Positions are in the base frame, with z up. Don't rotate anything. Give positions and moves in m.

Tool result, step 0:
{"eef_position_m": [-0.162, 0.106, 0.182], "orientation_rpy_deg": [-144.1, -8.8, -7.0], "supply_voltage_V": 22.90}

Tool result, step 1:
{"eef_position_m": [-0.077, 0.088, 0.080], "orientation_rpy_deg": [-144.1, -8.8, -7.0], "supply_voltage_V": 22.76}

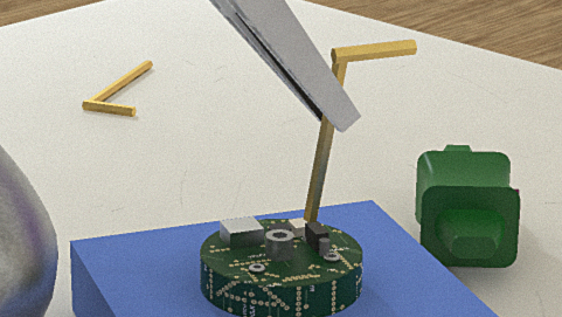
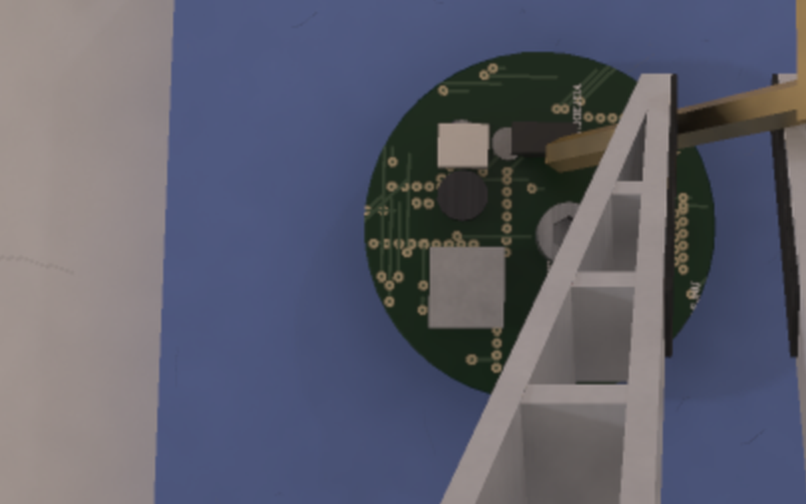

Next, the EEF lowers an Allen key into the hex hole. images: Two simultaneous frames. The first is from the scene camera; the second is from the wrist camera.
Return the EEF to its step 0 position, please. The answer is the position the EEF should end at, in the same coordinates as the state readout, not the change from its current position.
[-0.162, 0.106, 0.182]

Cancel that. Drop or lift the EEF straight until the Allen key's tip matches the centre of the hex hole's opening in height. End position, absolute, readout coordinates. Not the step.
[-0.077, 0.088, 0.077]
